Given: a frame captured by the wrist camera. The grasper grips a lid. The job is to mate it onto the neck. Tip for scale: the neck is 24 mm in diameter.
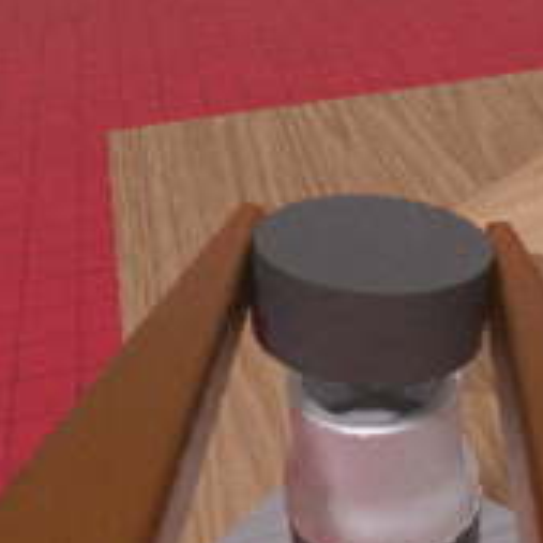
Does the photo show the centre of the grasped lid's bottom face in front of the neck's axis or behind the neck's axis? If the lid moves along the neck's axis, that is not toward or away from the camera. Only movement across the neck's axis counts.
in front
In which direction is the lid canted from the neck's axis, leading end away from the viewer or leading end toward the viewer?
toward
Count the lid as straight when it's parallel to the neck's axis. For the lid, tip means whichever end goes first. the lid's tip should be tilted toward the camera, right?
no
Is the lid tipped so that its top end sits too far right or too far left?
right
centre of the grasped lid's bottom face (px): (367, 327)
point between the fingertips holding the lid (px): (373, 242)
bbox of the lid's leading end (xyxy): [251, 276, 482, 389]
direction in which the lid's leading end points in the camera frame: [-0.07, 0.92, 0.38]
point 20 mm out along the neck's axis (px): (365, 246)
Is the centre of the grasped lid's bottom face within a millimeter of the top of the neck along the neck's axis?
no
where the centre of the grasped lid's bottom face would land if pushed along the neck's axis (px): (372, 395)
